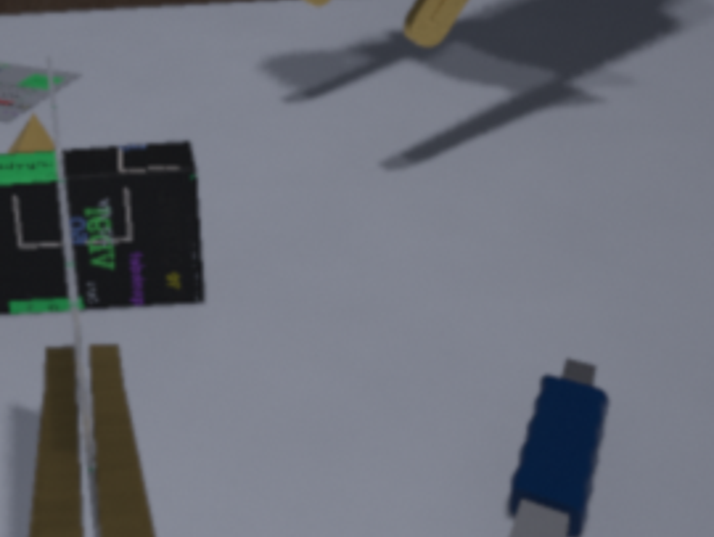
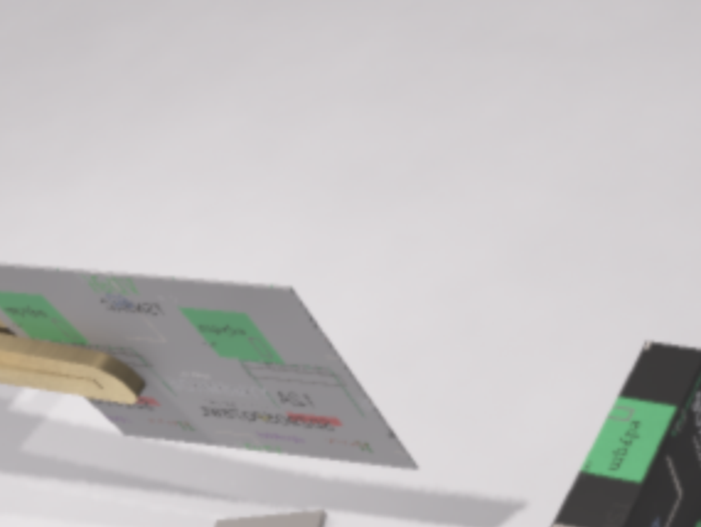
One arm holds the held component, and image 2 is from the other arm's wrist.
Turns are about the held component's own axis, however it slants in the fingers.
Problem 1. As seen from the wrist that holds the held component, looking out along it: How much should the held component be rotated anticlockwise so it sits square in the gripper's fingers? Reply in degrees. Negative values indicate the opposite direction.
-2

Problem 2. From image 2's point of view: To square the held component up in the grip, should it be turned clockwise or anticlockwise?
anticlockwise

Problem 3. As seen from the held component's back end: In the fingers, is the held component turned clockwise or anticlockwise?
anticlockwise
